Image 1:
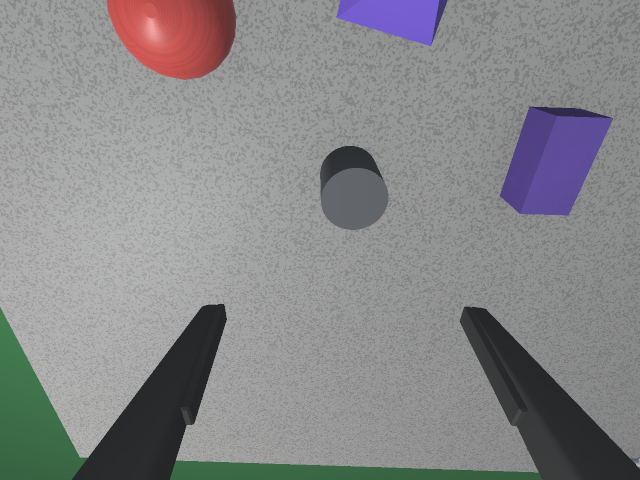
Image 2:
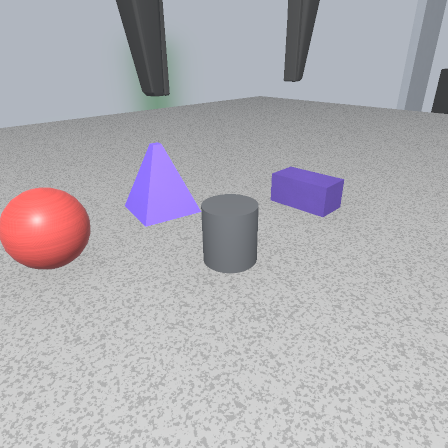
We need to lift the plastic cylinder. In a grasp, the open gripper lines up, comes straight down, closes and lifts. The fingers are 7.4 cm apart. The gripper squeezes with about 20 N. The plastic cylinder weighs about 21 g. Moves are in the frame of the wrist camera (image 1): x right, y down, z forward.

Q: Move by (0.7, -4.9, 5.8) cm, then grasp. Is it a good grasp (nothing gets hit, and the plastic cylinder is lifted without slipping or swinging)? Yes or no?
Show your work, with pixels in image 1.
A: Open fingertips: (274, 183) and (426, 186)
Their height above the table: 1.6 cm
Way in: clear.
The fingers overlap it by 1.7 cm from their tips.
Width at the pads: 2.9 cm
Once gripped, the pads press on it head-on.
Weight: about 21 g
Center of mass: (351, 186), 0.0 cm horizontally from the middle of where it's gripped
The pads can hold that.
Answer: Yes

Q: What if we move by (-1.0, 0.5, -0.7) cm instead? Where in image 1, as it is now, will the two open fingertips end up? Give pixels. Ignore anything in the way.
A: (185, 331) and (436, 334)

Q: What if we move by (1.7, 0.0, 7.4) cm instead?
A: (296, 282) and (436, 283)

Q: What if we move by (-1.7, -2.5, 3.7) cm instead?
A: (209, 233) and (384, 236)

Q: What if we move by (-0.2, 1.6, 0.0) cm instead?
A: (219, 361) and (454, 362)

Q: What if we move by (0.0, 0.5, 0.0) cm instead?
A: (226, 326) and (461, 328)

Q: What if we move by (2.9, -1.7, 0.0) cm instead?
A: (320, 257) and (553, 260)

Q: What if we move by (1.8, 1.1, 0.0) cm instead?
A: (283, 345) and (518, 347)
